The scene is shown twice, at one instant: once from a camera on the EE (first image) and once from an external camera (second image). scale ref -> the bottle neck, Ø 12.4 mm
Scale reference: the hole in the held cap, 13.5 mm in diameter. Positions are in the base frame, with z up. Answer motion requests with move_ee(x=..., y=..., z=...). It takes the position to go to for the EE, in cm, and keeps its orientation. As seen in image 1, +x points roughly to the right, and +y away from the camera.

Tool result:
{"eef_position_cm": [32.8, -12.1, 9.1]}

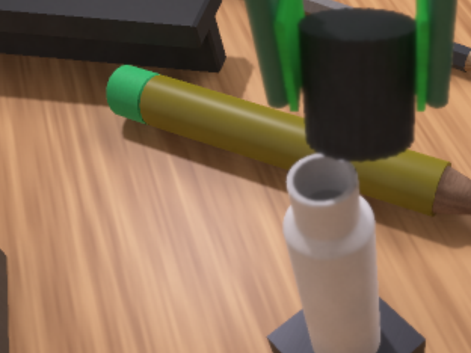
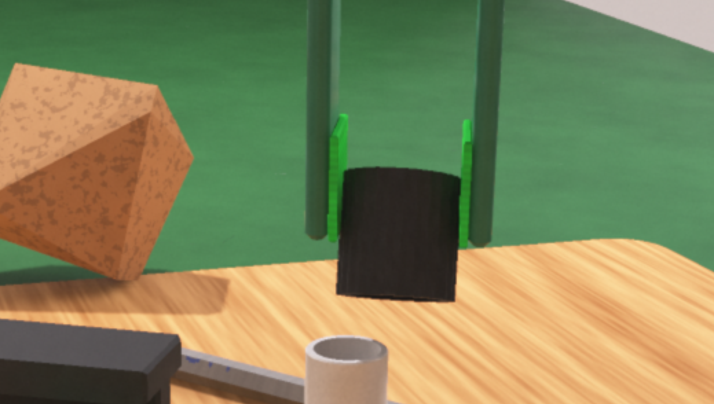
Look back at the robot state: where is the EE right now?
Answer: [32.8, -12.1, 9.1]
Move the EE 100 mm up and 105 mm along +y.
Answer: move_ee(x=32.8, y=-1.6, z=19.1)
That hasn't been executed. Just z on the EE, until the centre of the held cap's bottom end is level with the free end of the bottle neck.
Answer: move_ee(x=32.8, y=-12.1, z=8.4)
